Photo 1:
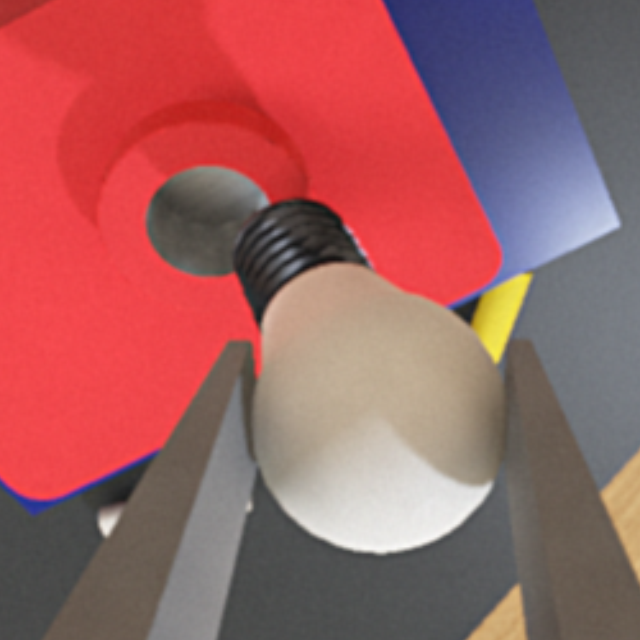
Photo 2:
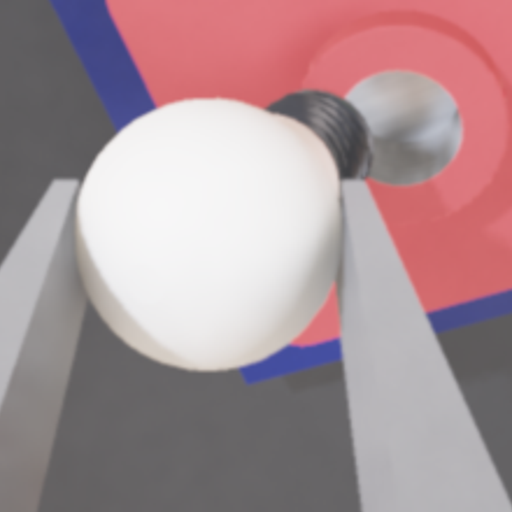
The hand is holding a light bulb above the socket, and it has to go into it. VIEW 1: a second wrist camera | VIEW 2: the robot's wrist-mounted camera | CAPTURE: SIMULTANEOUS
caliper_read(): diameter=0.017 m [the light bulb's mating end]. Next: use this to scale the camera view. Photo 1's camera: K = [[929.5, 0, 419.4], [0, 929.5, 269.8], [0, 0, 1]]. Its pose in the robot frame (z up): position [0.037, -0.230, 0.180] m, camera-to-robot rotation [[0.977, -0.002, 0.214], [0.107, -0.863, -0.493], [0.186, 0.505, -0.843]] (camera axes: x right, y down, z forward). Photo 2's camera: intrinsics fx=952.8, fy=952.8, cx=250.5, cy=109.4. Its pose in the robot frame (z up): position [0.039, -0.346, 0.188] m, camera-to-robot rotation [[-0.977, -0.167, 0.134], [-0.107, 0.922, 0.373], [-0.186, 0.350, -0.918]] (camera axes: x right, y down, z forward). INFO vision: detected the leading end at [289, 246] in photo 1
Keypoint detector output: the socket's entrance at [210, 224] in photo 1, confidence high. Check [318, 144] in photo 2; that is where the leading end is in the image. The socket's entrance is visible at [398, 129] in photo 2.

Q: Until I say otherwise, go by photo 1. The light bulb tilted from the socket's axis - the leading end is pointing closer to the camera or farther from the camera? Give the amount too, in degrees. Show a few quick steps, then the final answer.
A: Leading end at [289, 246]
30 mm back along its center line: [364, 387]
If it were straight, that would be at [307, 377]
The difference has a component of 19.8 px farther from the camera
At about 7.07 px/mm, that's 19.8 / 7.07 = 2.8 mm
Its rear end leans asin(2.8 / 30) = 5° that way, so its leading end points closer to the camera
Answer: Closer, 5°
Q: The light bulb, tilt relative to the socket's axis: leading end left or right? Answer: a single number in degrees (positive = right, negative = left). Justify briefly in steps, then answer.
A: Leading end at [289, 246]
30 mm back along its center line: [364, 387]
If it were straight, that would be at [307, 377]
The difference has a component of 57.9 px right
At about 8.86 px/mm, that's 57.9 / 8.86 = 6.5 mm
Its rear end leans asin(6.5 / 30) = 13° that way, so its leading end points left
Answer: -13
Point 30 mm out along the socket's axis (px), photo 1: [209, 342]
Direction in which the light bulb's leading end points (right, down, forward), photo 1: [-0.39, -0.56, 0.73]
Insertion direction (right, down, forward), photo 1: [-0.19, -0.50, 0.84]
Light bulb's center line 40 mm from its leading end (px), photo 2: [189, 248]
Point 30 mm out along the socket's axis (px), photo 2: [387, 224]
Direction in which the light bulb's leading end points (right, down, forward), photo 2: [0.39, -0.23, 0.89]
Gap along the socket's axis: 8.4 mm
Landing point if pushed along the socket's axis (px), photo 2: [325, 122]
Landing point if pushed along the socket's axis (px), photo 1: [285, 219]
